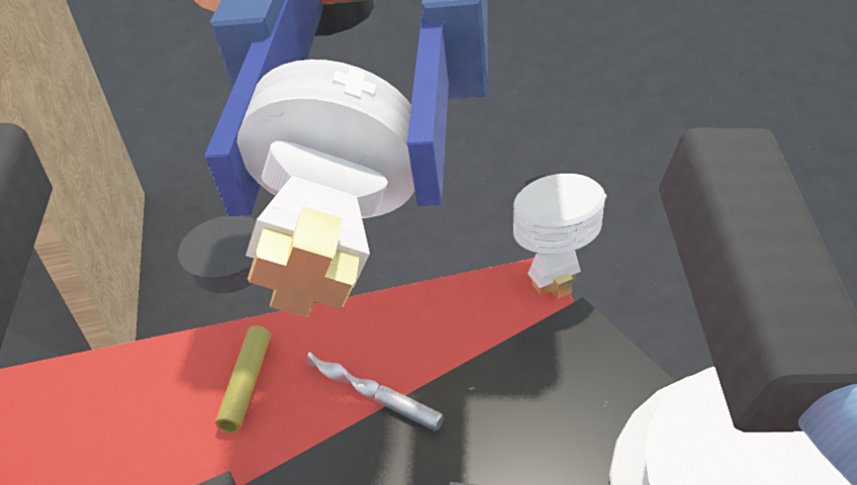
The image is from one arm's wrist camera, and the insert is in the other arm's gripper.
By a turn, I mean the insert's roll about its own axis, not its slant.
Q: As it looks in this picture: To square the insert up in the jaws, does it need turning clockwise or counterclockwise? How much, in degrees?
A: Counterclockwise, 28°

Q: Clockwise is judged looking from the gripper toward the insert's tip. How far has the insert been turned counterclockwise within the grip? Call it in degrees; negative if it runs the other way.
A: 28

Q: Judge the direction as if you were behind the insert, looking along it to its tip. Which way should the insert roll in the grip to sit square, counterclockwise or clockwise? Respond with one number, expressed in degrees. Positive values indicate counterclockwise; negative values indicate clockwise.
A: -28

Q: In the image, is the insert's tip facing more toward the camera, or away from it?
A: Toward

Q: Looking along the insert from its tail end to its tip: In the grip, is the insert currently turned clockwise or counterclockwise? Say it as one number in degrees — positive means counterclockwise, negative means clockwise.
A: 28
